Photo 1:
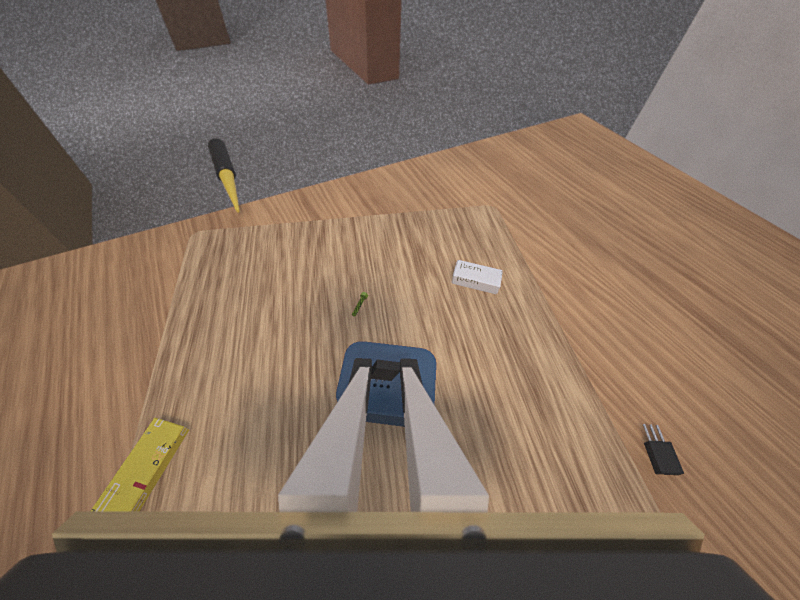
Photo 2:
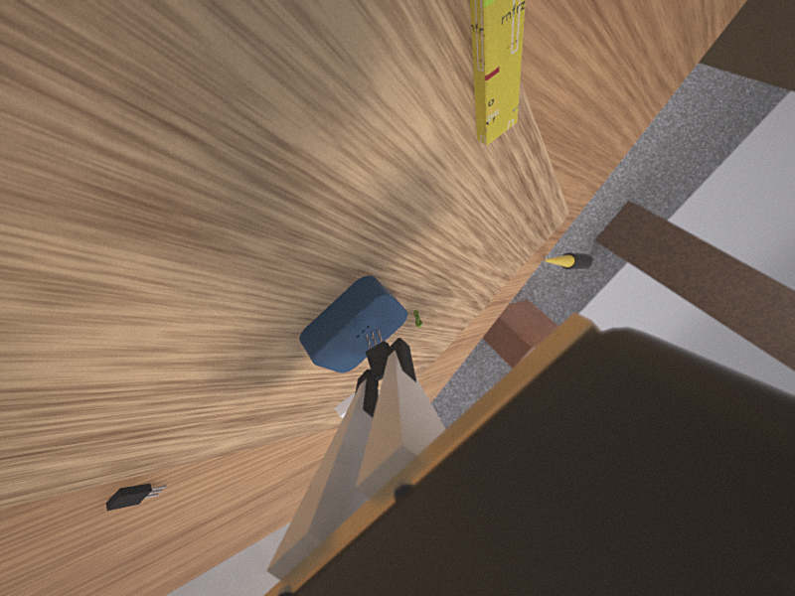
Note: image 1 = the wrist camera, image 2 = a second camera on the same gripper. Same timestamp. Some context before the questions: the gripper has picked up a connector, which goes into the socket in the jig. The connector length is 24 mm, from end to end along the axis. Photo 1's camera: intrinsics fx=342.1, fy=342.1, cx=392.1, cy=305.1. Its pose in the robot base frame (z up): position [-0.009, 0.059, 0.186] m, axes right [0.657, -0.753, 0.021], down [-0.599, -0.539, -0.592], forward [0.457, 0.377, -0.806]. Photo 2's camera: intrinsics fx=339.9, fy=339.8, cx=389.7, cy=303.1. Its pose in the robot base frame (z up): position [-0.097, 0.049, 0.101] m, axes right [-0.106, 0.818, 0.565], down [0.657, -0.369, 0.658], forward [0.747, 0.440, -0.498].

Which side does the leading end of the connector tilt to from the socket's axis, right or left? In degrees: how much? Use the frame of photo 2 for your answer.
16.6 degrees right

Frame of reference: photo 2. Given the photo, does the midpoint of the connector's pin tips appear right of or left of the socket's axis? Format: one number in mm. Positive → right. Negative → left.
3.2
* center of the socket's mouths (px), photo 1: (381, 385)
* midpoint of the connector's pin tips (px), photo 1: (375, 381)
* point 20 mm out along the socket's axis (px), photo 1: (381, 369)
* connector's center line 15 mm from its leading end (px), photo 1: (383, 371)
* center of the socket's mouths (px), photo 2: (363, 331)
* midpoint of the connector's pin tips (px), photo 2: (371, 331)
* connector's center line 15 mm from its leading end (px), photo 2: (380, 357)
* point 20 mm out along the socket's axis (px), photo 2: (385, 360)
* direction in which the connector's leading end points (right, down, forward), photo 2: [-0.31, -0.80, 0.52]
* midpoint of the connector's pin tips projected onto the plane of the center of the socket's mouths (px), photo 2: (368, 328)
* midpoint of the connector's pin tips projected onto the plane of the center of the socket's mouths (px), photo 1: (376, 383)

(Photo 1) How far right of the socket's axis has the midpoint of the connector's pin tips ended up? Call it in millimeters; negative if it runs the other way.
-2.9

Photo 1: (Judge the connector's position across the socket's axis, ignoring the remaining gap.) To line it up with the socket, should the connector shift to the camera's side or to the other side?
the camera's side

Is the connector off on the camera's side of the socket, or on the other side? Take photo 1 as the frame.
the other side
